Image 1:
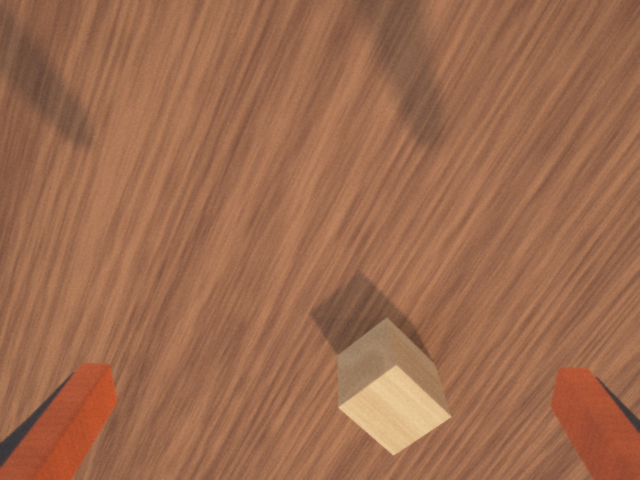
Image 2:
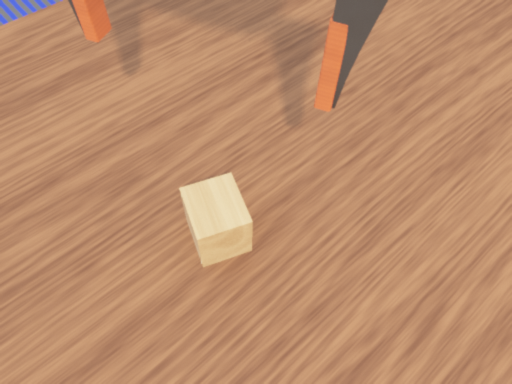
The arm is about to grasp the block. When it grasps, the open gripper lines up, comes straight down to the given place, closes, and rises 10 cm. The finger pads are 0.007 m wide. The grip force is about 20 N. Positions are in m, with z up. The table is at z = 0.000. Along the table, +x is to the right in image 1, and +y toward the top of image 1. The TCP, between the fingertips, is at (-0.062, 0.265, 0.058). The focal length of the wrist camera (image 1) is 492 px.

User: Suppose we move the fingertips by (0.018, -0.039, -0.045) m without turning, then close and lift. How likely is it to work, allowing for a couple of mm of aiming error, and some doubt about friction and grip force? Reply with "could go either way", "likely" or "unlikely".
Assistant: likely
